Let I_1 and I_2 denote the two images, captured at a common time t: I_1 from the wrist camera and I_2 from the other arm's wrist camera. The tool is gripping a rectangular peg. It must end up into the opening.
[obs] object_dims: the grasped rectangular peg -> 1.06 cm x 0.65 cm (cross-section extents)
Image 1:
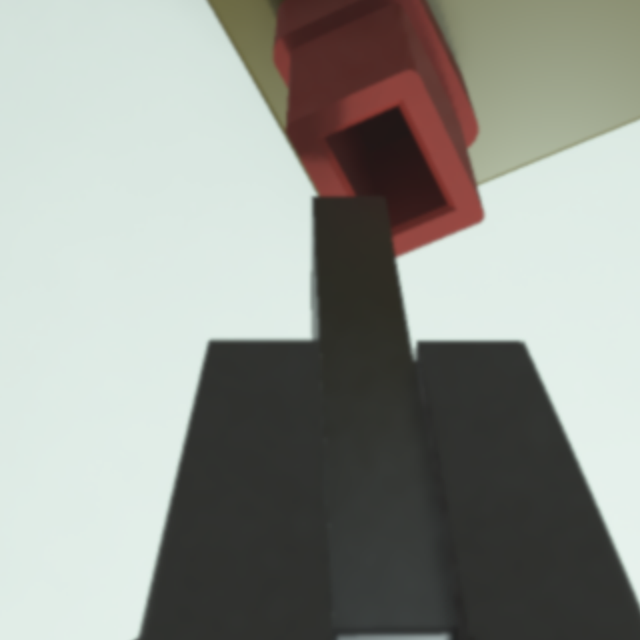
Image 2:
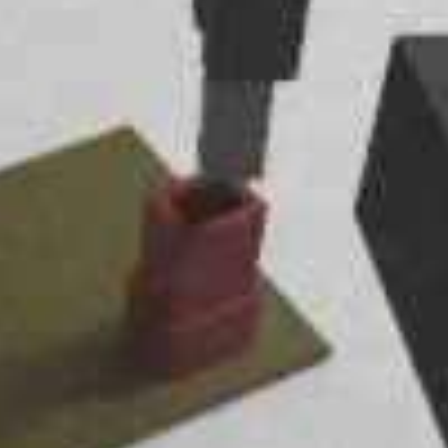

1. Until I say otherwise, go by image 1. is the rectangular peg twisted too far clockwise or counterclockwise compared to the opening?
clockwise
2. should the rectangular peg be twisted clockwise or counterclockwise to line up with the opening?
counterclockwise
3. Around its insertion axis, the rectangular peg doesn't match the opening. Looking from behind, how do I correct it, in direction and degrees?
Counter-clockwise by 27°
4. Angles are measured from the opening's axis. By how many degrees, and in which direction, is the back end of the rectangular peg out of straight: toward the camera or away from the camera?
2°, toward the camera
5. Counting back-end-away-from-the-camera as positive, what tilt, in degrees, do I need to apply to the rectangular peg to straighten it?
2 degrees
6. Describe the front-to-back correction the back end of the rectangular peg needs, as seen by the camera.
Leaning away from the camera
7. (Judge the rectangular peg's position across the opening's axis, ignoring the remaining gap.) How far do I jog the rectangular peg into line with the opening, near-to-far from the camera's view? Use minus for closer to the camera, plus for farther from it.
-1.8 mm
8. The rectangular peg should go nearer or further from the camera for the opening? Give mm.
Nearer, 1.8 mm.
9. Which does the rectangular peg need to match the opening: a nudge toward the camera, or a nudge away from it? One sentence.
It needs a nudge toward the camera.
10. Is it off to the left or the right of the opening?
left
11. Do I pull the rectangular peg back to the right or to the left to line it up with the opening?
right
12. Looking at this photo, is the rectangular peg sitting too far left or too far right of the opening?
It's sitting too far left.
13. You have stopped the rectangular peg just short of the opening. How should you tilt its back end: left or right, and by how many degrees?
Left, 2°
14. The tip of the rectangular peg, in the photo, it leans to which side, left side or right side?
left
